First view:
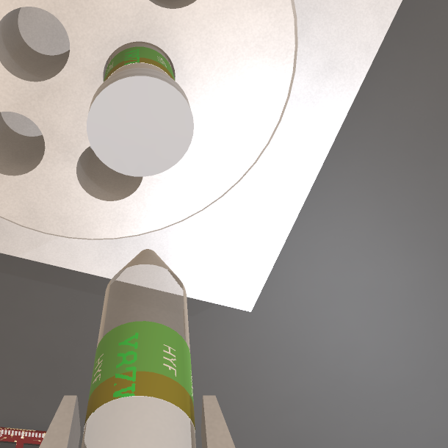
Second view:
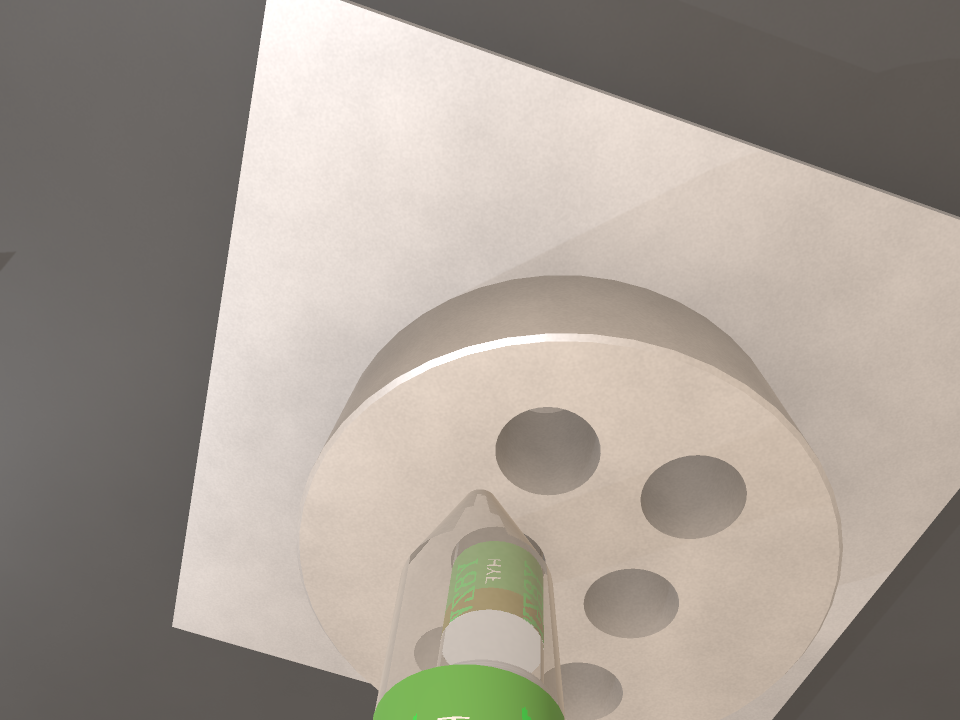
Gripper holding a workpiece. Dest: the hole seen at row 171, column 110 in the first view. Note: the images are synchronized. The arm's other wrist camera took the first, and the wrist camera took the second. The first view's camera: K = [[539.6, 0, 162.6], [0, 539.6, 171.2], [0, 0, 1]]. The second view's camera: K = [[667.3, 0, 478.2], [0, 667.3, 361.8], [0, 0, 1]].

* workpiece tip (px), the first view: [147, 256]
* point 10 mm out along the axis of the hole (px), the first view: [108, 184]
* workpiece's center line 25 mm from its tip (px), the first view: [145, 309]
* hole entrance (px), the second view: [547, 452]
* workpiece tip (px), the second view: [480, 502]
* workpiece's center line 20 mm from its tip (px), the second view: [476, 588]
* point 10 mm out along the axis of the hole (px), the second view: [548, 478]
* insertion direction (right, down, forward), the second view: [0.08, -0.44, 0.90]
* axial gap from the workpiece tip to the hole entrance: 35.5 mm
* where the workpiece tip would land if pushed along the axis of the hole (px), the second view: [492, 402]
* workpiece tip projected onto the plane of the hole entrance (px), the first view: [145, 202]
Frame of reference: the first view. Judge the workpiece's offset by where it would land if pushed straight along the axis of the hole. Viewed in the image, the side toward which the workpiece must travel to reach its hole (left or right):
Left
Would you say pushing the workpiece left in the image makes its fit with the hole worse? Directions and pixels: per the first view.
No
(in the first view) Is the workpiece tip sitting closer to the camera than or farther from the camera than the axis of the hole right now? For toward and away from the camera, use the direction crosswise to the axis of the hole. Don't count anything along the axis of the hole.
farther
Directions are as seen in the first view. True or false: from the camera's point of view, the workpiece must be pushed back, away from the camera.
False
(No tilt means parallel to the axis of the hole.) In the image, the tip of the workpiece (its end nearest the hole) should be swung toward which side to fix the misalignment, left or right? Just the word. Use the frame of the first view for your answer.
left
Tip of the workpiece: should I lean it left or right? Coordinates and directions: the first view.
Left.
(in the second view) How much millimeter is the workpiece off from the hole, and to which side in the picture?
12.7 mm to the left
